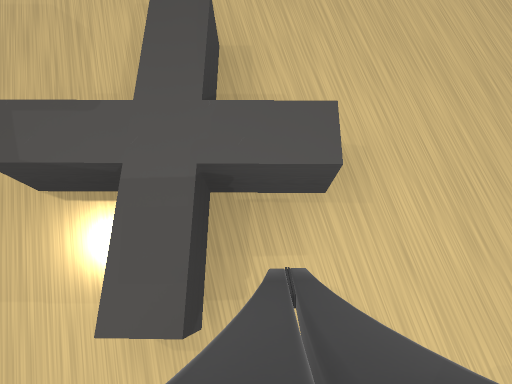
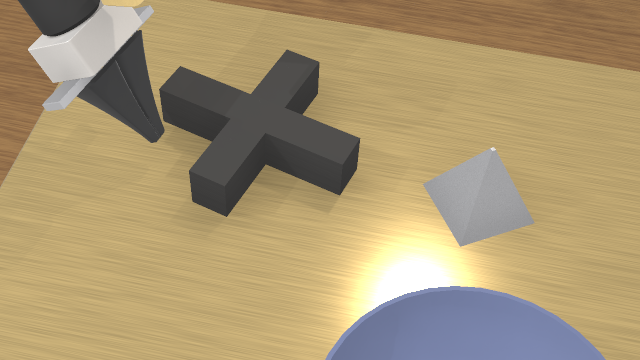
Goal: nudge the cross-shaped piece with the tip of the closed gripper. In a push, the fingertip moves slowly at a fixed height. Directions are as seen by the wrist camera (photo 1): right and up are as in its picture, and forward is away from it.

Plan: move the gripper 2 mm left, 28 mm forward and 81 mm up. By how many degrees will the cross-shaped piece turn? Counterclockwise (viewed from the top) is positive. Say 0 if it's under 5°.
32

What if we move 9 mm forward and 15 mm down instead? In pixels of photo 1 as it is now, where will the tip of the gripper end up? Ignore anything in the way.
(284, 304)
